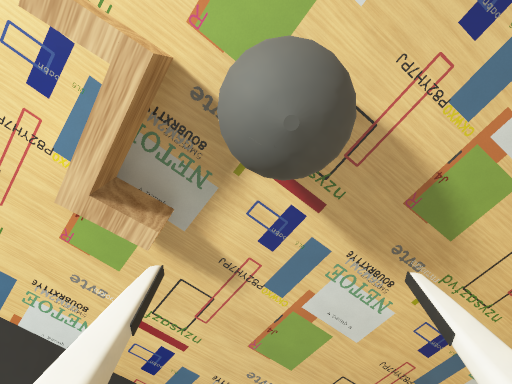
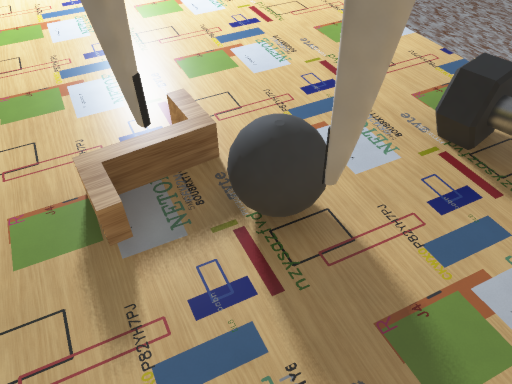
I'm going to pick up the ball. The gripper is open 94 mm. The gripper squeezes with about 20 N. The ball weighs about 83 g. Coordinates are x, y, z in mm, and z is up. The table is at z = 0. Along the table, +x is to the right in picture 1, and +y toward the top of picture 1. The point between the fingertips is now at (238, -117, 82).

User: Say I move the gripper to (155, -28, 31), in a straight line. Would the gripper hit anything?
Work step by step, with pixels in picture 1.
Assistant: Path of the gripper's tip: (284, 273) to (94, 33)
Height above the table: 82 mm to 31 mm
After 59 mm, a finger hits the ball at (307, 155).
Answer: Yes.

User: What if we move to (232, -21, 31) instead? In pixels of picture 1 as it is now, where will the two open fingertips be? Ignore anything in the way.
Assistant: (160, 11) and (380, 14)

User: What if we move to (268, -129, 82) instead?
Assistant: (239, 294) and (473, 301)

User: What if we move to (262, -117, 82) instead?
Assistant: (225, 270) and (468, 277)

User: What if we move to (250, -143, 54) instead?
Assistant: (211, 278) and (394, 283)

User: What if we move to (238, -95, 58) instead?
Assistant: (175, 195) and (389, 200)

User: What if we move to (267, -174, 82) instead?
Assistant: (240, 370) and (444, 377)
